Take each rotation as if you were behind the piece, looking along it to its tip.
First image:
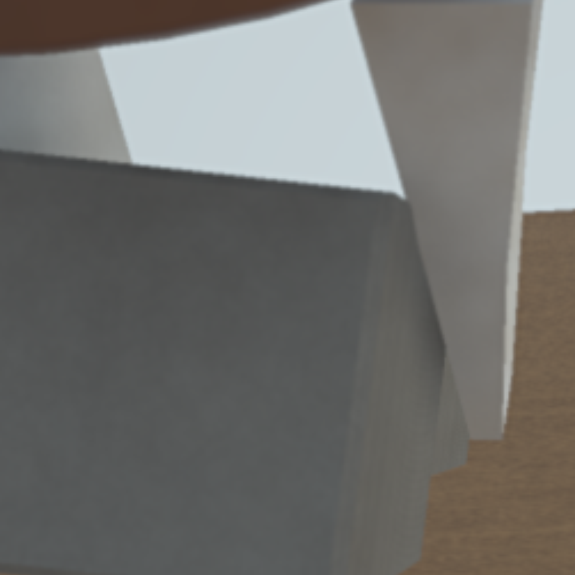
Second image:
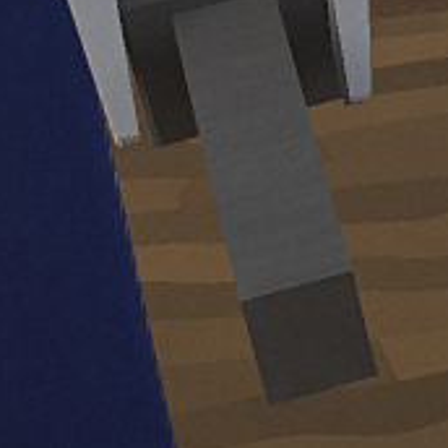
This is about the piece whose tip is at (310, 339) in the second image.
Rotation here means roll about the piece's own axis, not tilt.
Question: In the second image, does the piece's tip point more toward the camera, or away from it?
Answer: Toward
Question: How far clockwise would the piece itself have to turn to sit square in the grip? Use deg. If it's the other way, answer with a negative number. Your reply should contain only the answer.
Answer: -6.4
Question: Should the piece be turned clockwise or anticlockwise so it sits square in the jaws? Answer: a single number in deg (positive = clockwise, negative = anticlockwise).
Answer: -6.4
